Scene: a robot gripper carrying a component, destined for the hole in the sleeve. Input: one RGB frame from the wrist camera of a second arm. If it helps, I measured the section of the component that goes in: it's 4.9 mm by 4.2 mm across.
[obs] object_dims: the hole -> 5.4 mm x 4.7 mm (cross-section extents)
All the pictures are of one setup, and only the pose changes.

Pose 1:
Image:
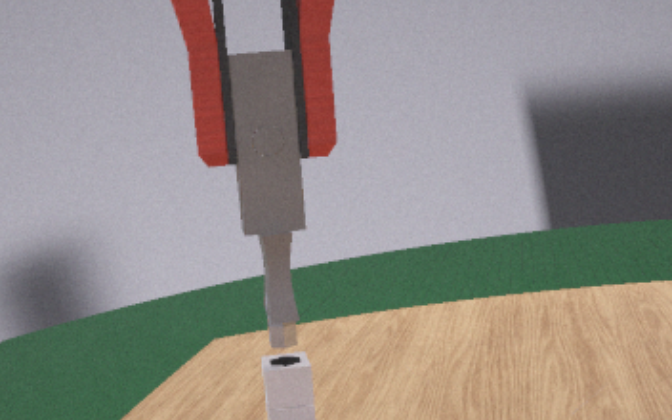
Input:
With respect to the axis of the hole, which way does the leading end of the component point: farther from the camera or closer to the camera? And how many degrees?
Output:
0°
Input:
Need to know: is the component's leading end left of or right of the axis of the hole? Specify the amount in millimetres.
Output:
0.0 mm

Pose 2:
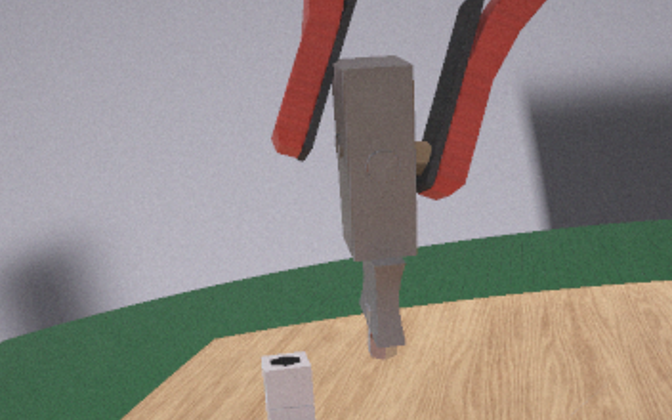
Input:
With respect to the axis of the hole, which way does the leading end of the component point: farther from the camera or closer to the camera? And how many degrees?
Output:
15° farther
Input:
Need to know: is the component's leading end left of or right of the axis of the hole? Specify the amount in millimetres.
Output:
15.6 mm right

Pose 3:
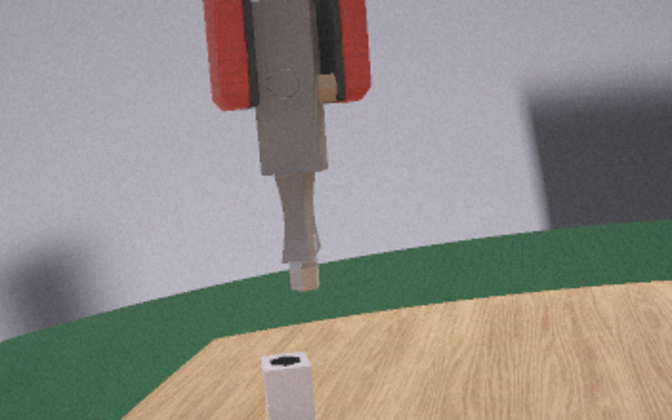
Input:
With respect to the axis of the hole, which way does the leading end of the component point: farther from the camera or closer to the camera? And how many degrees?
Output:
0°
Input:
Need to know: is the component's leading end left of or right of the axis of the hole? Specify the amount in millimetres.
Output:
4.2 mm right
